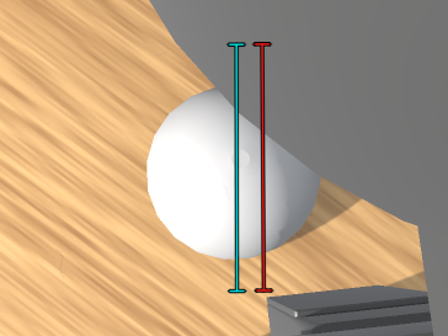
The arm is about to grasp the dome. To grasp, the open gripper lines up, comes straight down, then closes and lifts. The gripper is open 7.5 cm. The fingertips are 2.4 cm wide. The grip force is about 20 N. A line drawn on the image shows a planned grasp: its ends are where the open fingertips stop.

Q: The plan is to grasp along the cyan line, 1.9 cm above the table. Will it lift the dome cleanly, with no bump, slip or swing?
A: No
